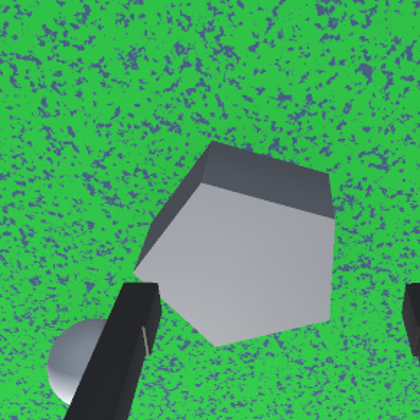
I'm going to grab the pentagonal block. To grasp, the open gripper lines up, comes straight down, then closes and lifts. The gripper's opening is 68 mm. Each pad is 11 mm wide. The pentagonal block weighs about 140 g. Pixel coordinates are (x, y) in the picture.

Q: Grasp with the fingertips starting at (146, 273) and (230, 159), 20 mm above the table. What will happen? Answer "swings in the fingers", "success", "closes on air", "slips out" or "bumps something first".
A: success
